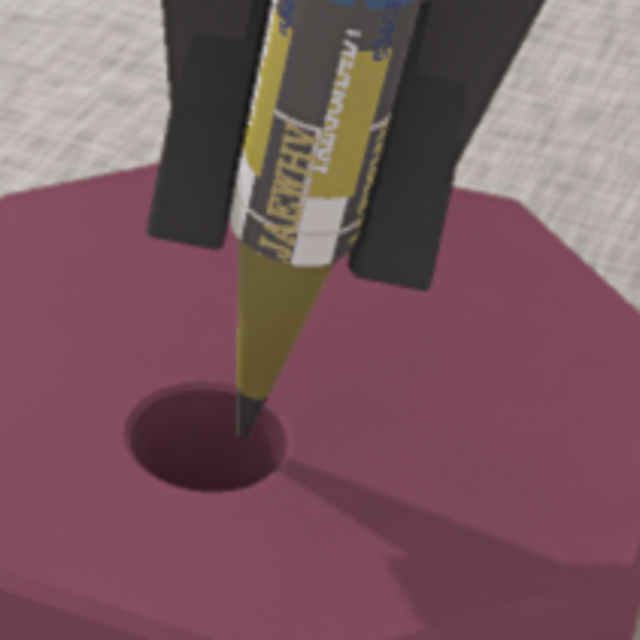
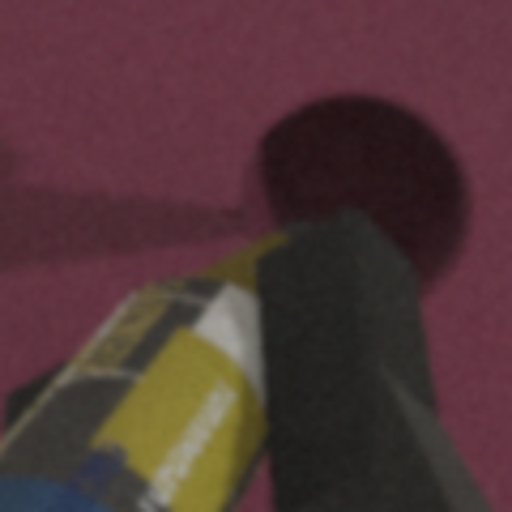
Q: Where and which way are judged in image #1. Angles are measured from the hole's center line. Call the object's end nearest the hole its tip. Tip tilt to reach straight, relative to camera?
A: 3° toward the camera.

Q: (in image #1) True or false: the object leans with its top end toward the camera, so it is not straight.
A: True

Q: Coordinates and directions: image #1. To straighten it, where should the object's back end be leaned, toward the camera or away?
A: It should be leaned away from the camera.

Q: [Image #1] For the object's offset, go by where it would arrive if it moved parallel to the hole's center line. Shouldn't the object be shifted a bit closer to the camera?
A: No

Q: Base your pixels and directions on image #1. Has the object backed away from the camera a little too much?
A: No

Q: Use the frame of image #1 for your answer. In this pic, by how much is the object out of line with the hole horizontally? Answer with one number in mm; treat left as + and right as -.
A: -4.3 mm

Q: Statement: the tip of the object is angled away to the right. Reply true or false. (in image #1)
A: false

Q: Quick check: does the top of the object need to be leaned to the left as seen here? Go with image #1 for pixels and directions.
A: Yes.
